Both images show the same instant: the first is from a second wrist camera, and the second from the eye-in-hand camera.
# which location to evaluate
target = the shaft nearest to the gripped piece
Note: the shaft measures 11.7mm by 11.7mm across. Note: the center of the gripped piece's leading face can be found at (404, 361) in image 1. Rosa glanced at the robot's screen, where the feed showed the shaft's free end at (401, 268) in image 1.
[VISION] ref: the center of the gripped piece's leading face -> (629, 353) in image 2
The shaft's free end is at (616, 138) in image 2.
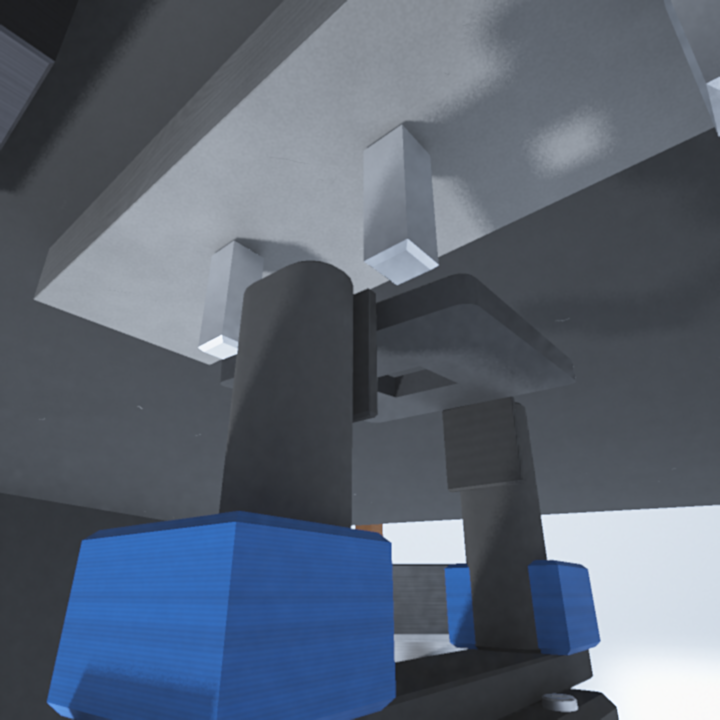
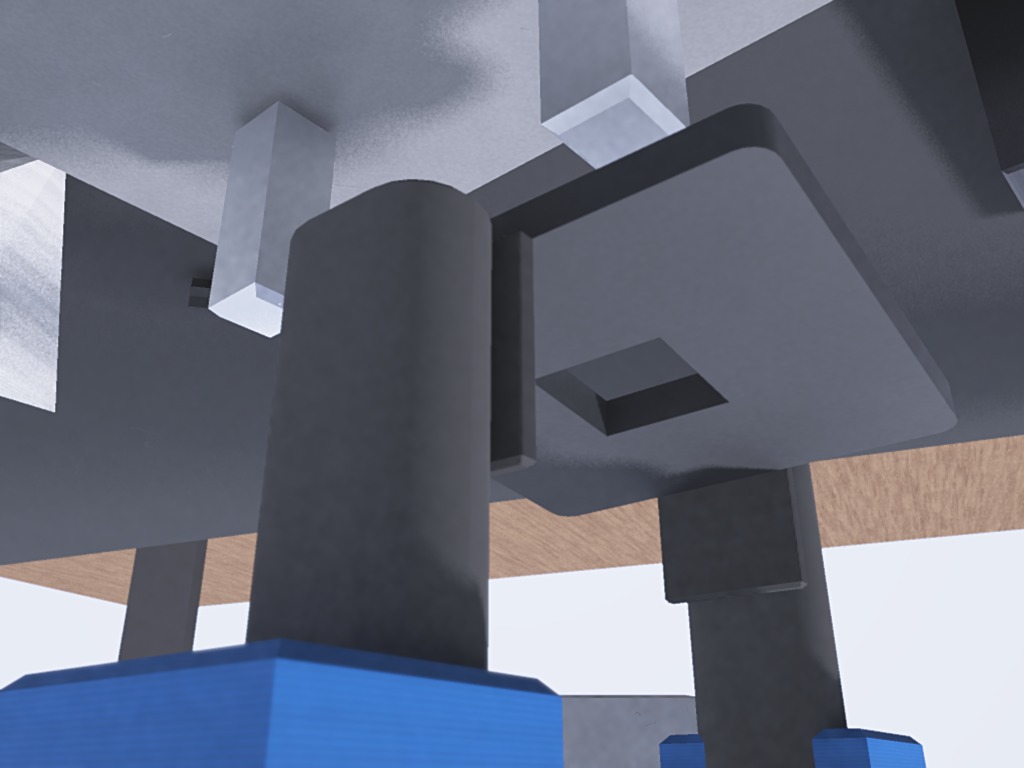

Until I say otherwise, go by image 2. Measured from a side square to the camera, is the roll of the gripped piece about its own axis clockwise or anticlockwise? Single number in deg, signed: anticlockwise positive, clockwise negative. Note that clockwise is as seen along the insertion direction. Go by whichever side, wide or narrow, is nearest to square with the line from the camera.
29.5

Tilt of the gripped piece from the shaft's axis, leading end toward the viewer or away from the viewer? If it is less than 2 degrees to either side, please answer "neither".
Away

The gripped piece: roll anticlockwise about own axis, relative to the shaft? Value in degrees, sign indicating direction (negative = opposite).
-3.3

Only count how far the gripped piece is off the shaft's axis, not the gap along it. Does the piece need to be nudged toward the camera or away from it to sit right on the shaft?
Toward it

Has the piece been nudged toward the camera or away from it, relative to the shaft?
Away from it

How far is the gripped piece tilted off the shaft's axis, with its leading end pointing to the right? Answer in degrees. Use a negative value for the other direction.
1.6
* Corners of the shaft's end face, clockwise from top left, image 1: (372, 267), (406, 249), (430, 269), (397, 285)
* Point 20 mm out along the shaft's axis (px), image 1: (405, 351)
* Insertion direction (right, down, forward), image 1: [0.00, -0.91, 0.41]
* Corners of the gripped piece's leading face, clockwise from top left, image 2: (280, 314), (760, 89), (954, 390), (563, 488)
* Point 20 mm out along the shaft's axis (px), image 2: (627, 300)
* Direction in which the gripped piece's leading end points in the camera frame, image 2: [0.04, -0.86, 0.50]
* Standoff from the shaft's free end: 24.0 mm
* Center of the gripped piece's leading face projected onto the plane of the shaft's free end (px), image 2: (617, 160)
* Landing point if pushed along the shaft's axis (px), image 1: (400, 257)
